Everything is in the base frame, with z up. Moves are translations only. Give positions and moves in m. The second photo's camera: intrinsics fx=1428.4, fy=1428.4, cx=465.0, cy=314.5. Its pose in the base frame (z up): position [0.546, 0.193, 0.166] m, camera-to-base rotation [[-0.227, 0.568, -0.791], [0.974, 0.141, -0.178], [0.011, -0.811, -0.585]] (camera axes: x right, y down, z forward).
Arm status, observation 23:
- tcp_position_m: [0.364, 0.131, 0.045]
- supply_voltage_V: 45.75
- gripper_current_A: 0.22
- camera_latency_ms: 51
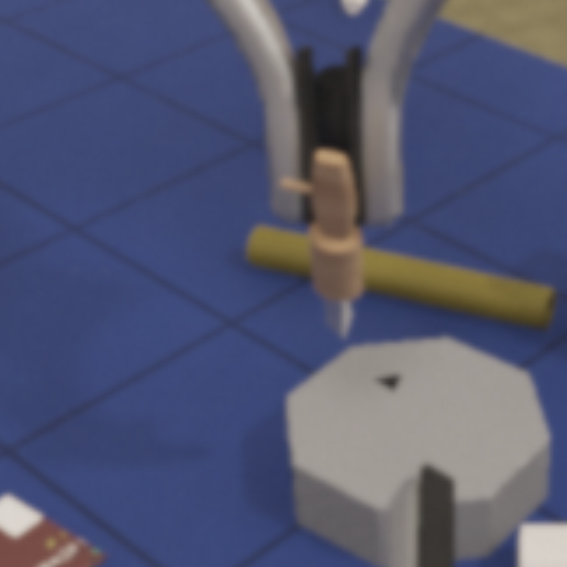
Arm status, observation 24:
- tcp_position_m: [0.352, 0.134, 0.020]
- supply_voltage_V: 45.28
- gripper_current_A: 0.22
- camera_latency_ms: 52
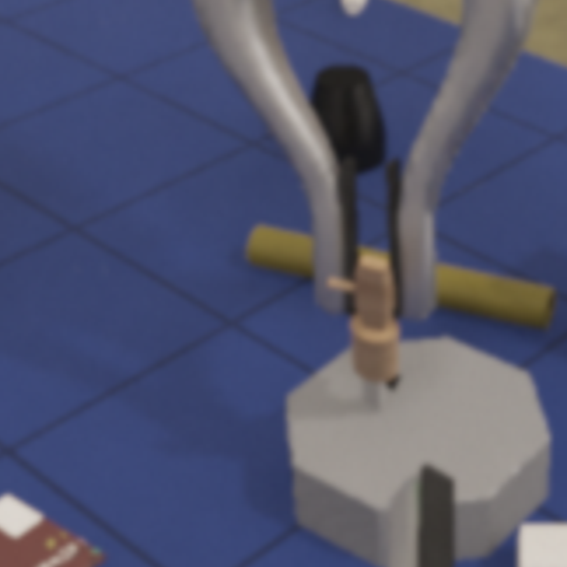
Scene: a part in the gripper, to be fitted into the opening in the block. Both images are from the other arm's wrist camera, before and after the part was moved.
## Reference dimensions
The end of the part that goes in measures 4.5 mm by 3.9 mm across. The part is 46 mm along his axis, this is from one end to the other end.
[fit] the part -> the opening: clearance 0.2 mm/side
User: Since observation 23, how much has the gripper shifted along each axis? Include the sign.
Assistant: [-0.012, 0.003, -0.025]

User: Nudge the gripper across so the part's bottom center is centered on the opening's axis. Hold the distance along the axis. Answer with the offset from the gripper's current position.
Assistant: [-0.008, 0.001, 0.000]

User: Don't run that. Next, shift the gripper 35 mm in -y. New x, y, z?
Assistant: [0.352, 0.099, 0.020]
